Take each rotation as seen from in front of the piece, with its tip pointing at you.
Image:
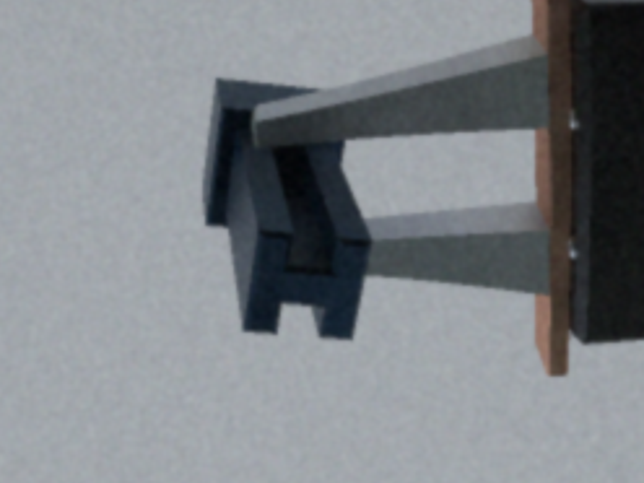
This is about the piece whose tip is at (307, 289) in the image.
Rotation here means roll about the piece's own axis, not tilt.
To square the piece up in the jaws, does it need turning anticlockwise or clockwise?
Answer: Anticlockwise
